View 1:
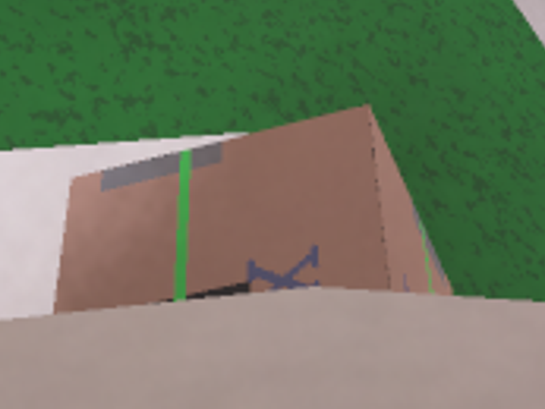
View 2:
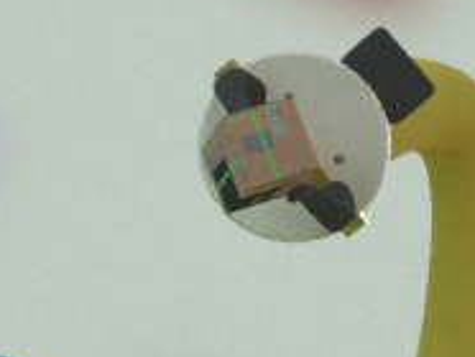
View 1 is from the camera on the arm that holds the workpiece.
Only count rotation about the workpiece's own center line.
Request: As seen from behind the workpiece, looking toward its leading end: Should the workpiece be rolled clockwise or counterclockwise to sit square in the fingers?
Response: Clockwise
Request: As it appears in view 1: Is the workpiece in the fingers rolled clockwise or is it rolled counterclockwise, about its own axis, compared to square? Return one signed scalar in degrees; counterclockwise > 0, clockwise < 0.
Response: 19
